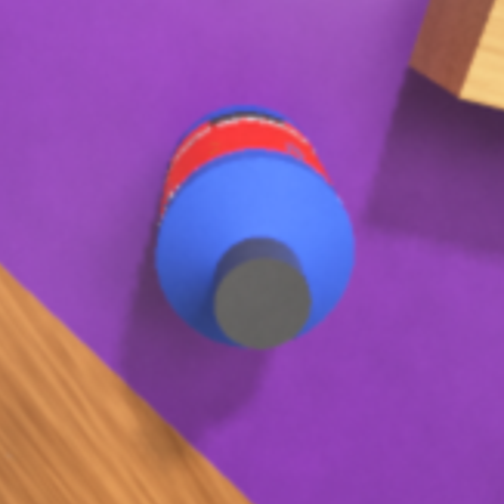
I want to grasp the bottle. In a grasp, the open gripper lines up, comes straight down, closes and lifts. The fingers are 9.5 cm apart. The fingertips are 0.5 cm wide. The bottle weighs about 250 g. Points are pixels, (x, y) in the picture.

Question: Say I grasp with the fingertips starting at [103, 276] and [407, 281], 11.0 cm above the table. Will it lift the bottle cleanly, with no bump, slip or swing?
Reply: Yes
